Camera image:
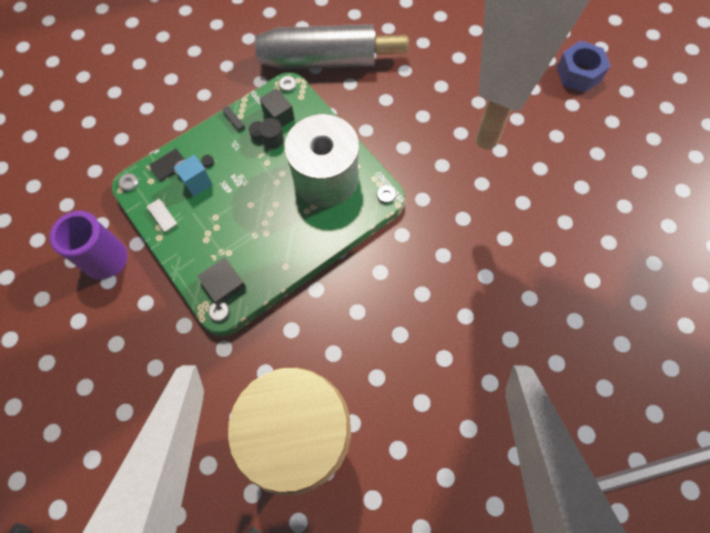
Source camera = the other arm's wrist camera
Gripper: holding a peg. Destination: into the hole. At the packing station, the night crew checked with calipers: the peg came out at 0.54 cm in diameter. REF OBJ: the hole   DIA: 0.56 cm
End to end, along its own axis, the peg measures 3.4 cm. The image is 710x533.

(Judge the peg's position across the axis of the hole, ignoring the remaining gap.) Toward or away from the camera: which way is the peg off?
Toward the camera

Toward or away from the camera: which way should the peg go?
Away from the camera

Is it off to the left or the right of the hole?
right

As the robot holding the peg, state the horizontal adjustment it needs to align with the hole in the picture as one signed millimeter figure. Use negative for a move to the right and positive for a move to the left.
+41 mm

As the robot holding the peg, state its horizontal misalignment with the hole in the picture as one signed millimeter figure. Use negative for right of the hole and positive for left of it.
-41 mm
